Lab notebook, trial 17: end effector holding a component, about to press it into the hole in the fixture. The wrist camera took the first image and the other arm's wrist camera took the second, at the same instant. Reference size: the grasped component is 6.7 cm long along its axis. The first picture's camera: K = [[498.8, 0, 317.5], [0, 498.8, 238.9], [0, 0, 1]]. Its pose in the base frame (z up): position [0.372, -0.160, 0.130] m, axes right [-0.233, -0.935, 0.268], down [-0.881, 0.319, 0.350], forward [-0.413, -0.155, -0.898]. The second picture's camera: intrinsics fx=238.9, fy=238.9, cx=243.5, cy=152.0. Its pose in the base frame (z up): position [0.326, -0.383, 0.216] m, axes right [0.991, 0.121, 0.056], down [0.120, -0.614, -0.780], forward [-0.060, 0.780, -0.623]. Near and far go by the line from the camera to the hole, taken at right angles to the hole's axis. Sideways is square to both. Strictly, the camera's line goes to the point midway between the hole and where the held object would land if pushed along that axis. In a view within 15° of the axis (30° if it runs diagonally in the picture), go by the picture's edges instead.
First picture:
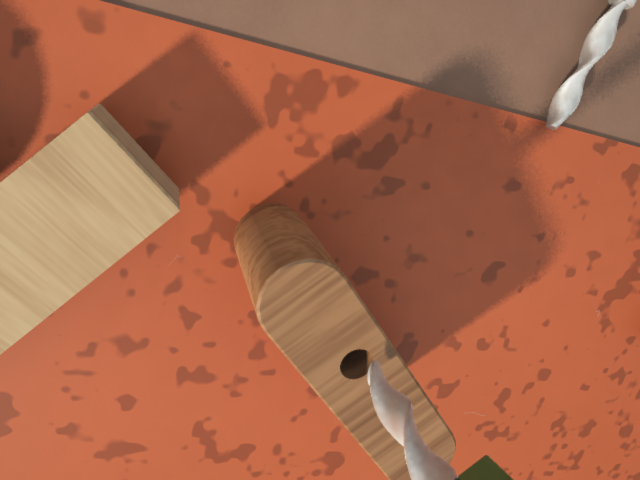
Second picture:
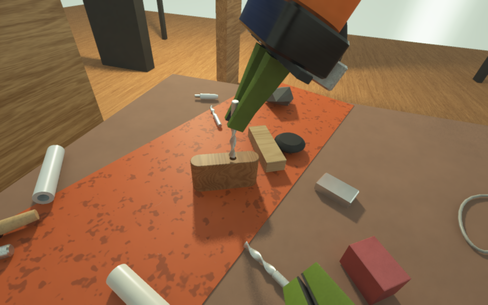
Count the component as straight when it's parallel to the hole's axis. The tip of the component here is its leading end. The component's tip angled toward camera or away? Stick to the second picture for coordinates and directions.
toward

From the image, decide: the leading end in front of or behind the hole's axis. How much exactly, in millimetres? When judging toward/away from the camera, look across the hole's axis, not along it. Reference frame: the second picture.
in front, 2.4 mm

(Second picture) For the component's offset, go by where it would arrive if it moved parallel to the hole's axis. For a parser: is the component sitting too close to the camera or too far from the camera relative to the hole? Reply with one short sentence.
It is too close to the camera.

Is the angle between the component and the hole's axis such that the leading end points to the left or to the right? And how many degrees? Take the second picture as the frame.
left, 1°
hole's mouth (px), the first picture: (356, 364)
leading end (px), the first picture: (374, 373)
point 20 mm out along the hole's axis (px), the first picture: (392, 424)
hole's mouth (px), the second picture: (232, 158)
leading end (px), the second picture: (231, 156)
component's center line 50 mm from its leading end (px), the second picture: (234, 117)
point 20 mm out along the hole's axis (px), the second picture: (233, 144)
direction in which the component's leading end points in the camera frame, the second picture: [-0.08, 0.80, 0.60]
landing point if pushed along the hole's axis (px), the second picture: (231, 159)
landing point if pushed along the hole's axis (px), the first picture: (367, 363)
